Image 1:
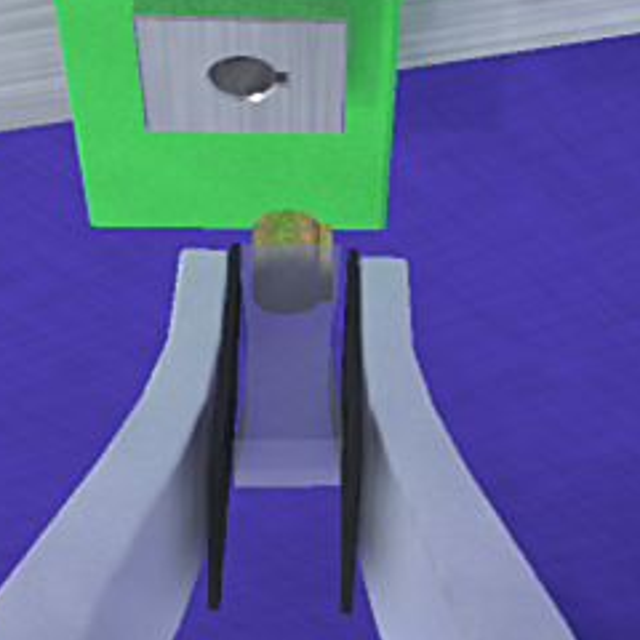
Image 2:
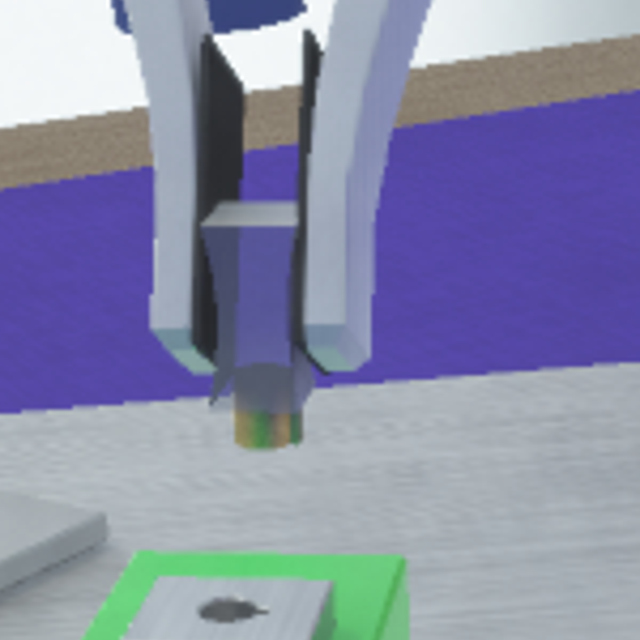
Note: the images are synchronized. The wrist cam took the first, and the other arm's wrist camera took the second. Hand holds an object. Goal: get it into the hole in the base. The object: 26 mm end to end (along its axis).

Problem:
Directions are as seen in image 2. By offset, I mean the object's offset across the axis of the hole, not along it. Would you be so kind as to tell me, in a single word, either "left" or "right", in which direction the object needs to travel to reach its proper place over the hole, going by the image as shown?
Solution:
left

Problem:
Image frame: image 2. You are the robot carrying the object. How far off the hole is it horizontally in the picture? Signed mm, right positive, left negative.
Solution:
+5 mm

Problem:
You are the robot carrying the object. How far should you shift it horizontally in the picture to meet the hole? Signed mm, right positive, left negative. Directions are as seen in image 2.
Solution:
-5 mm

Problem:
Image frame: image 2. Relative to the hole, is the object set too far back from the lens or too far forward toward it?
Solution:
Too far back from the lens, 1 mm.

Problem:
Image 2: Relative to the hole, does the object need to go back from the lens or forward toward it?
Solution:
Forward toward the lens, 1 mm.

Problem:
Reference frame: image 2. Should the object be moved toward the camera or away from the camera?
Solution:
toward the camera
